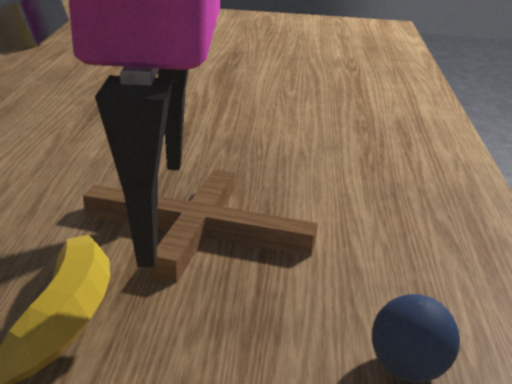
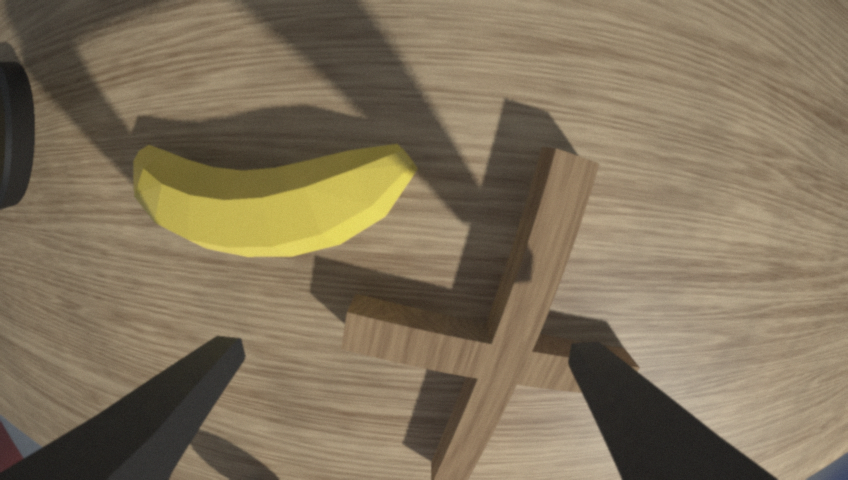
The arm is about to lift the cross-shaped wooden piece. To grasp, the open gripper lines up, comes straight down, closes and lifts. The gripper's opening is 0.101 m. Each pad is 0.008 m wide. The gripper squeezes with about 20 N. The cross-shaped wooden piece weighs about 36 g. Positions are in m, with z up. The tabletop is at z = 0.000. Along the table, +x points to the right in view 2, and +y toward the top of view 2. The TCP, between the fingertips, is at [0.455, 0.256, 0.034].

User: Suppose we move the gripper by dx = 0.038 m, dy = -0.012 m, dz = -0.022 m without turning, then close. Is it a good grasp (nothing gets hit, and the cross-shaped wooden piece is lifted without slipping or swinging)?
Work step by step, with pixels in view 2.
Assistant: Open fingertips: [371, 349] and [633, 340]
Their height above the table: 0.012 m
Way in: a finger hits the cross-shaped wooden piece at [354, 352].
Answer: No.

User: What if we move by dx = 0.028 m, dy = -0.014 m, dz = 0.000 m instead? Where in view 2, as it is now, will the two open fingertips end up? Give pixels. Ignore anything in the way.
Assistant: [331, 389] and [634, 379]

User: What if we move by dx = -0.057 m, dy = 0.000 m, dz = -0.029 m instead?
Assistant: [164, 297] and [389, 310]
